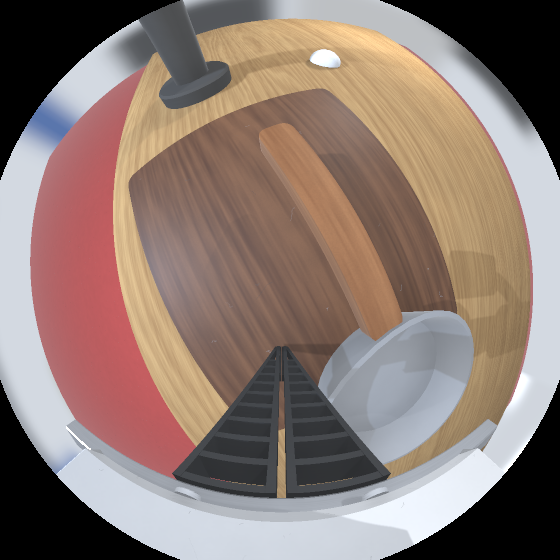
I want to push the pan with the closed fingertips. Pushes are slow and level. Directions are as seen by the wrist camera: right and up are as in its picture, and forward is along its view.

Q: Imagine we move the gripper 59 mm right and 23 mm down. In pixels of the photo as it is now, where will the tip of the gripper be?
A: (359, 371)

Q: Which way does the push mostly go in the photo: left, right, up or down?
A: right

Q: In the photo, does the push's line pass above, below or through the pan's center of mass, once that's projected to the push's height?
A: Through it

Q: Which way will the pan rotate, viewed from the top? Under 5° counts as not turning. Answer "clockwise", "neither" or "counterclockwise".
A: neither
